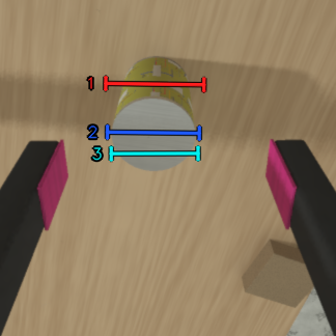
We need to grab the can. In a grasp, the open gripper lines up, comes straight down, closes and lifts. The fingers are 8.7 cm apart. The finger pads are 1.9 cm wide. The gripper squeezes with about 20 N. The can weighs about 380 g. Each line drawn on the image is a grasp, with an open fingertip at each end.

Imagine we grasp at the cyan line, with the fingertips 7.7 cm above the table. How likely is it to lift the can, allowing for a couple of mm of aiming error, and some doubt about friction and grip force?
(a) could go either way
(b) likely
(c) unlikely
c
